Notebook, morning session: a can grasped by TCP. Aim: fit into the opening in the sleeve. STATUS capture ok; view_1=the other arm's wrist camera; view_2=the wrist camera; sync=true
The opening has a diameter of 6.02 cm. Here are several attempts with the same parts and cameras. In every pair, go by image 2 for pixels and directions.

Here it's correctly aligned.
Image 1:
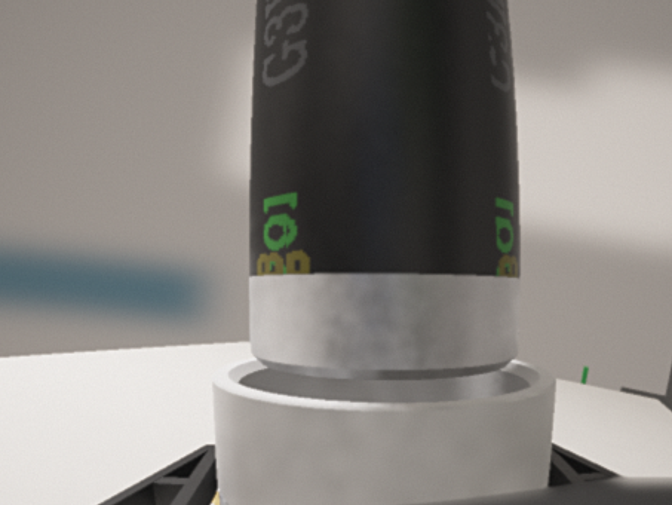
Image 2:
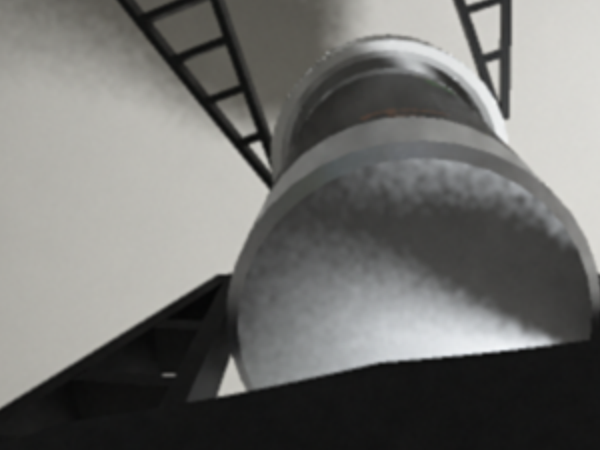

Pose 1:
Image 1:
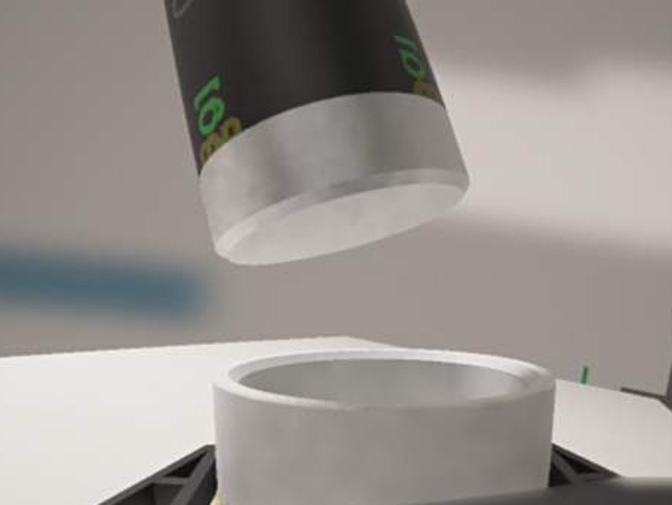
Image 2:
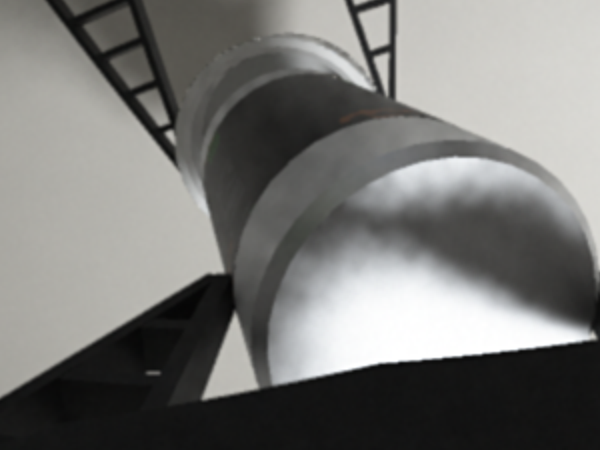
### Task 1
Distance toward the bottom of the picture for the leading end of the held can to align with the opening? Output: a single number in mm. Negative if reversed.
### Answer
+0.3
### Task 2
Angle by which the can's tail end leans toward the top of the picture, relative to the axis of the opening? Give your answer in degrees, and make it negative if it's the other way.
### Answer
-0.5
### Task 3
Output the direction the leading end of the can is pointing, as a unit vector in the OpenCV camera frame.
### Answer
[-0.27, -0.21, 0.94]

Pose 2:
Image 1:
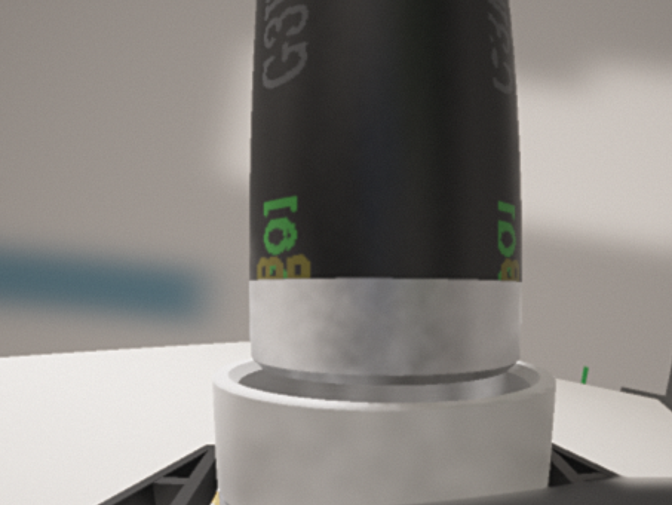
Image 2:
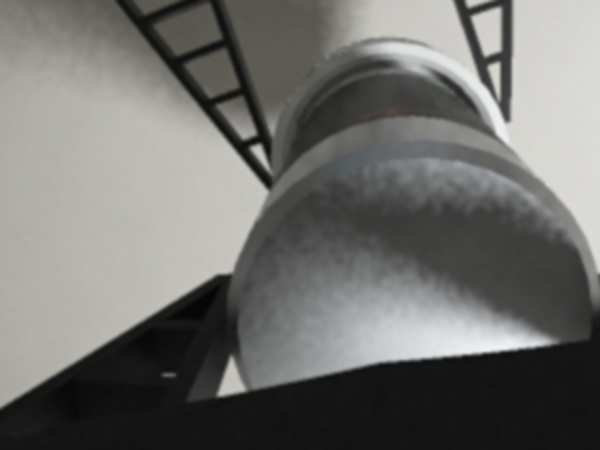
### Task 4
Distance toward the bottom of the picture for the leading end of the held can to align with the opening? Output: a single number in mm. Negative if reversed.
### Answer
+0.7
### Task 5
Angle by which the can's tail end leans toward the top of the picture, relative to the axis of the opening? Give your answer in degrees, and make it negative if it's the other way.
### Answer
0.0
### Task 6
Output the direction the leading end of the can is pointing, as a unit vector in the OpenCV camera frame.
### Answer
[0.00, -0.21, 0.98]
